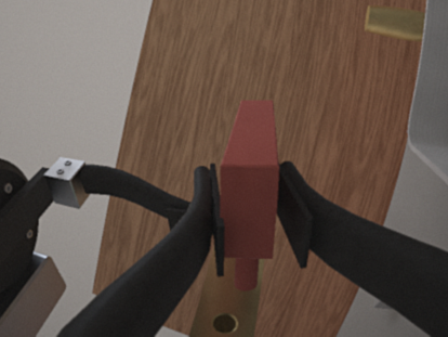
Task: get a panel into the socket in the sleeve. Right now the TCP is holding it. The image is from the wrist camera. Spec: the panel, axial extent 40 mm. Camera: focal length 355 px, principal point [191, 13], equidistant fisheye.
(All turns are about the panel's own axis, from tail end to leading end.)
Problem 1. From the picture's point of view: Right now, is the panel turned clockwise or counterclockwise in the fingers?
Clockwise
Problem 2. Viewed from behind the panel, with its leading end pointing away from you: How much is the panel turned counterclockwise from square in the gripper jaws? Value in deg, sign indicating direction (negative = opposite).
-11
